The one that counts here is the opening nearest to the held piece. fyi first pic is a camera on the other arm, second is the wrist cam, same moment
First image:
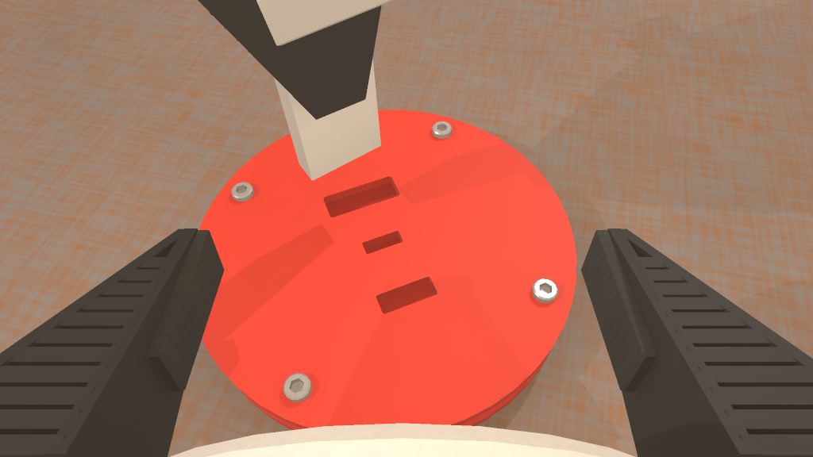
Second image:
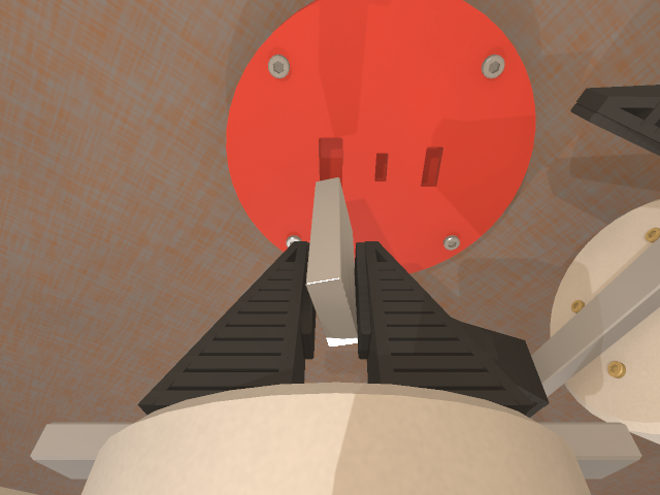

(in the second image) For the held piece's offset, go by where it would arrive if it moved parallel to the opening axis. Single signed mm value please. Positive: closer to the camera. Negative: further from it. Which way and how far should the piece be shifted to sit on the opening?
4.4
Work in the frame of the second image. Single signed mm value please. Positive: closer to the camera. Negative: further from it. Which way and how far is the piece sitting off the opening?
-4.4
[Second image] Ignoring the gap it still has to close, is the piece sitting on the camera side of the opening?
No
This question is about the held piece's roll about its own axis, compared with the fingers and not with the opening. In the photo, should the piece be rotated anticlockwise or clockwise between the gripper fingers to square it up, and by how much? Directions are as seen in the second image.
It should be rotated 12.8° clockwise between the fingers.
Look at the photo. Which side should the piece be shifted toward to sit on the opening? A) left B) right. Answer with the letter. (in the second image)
A
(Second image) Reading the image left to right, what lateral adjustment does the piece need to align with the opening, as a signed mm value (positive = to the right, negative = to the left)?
-1.7 mm
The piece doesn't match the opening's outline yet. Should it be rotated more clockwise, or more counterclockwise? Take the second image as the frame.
It should be rotated more clockwise.
